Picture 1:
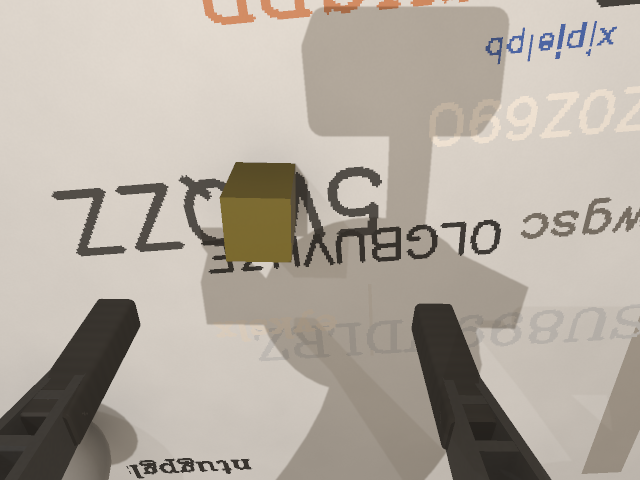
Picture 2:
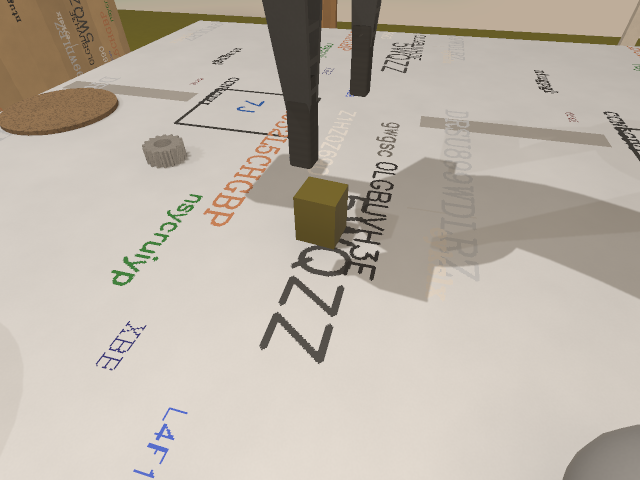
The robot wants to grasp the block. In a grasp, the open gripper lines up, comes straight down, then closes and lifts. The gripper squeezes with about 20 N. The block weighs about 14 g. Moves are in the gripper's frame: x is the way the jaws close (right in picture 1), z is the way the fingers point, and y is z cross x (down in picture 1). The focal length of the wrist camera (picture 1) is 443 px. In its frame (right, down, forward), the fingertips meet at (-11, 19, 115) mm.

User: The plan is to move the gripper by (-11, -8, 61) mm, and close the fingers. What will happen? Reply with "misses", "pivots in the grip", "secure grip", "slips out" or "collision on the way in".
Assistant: secure grip

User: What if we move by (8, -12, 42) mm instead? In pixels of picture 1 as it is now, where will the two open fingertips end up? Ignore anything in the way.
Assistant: (200, 199) and (418, 203)

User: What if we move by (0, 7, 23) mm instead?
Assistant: (168, 281) and (397, 285)

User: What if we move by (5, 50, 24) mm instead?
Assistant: (201, 376) and (397, 378)

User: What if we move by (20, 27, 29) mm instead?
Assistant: (240, 320) and (445, 323)

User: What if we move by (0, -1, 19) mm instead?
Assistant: (161, 268) and (401, 271)

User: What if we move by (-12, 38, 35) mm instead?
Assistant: (159, 330) and (350, 333)
